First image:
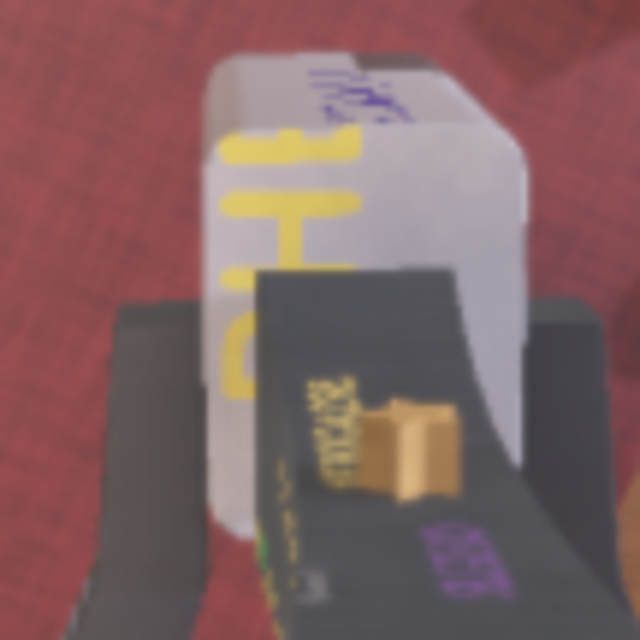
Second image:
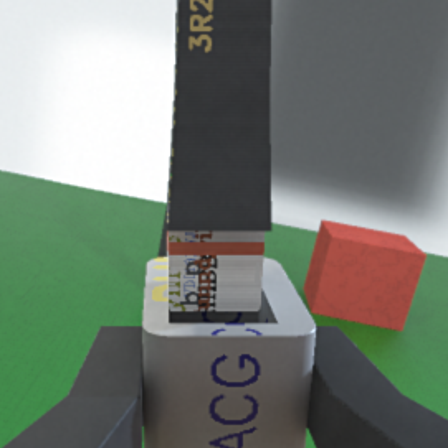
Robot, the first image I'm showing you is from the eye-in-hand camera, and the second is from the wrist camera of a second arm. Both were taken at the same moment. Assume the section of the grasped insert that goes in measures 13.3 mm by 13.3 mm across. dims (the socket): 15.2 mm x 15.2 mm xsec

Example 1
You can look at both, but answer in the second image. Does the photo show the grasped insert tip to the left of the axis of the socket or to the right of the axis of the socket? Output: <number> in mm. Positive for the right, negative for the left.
-1
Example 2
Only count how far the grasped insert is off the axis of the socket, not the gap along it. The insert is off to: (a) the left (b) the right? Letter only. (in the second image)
a
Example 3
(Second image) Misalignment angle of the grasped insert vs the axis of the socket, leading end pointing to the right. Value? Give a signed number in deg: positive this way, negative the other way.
0
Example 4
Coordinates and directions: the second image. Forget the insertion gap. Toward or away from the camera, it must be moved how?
Toward the camera
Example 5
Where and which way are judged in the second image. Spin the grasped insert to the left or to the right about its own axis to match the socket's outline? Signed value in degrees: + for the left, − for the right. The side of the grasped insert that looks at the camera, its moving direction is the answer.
0
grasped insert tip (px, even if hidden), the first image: (341, 367)
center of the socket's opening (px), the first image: (354, 401)
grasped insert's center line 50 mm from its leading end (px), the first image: (399, 608)
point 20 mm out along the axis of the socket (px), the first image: (374, 482)
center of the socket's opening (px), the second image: (218, 302)
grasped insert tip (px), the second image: (210, 294)
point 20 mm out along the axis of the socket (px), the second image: (222, 171)
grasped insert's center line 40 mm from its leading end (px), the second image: (218, 20)
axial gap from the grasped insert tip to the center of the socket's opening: 0 mm
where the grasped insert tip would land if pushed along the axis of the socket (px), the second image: (210, 295)
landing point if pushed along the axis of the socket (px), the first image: (341, 367)
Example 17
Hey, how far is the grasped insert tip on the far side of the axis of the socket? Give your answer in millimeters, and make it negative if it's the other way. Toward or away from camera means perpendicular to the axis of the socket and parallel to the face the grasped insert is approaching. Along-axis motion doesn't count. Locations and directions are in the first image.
-3
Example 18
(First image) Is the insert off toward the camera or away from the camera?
toward the camera
